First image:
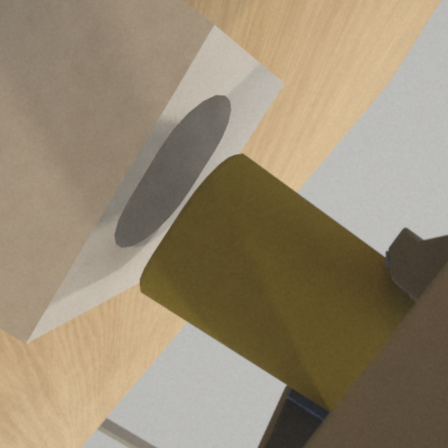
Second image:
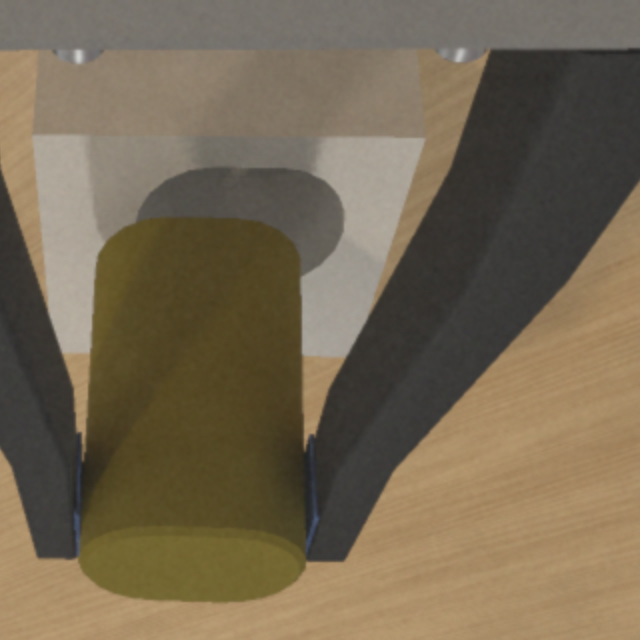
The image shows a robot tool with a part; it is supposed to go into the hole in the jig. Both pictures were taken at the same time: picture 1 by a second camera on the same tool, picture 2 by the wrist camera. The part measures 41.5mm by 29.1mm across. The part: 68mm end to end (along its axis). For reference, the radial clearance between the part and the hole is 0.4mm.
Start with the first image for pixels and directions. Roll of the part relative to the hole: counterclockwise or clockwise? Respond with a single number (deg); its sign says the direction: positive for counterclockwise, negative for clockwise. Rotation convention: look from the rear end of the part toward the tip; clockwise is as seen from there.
0
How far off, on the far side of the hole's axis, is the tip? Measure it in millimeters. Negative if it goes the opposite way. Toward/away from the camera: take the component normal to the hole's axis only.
4.6
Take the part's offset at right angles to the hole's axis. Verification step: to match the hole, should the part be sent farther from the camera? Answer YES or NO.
NO
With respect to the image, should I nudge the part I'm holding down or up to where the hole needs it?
up
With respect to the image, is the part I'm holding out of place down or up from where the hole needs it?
down
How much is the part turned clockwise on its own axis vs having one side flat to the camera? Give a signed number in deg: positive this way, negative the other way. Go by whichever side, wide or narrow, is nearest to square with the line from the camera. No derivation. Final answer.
-20
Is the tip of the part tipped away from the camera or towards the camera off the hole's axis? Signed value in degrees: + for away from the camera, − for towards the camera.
-2
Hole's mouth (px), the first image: x=176, y=173
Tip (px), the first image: x=191, y=220
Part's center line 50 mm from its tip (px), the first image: x=357, y=334
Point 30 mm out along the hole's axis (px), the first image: x=284, y=248
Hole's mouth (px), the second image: x=238, y=230
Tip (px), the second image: x=197, y=268
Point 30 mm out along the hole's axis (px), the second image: x=240, y=351
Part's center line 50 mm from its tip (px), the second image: x=192, y=486
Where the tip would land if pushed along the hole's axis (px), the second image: x=197, y=238
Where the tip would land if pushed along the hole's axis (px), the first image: x=163, y=201
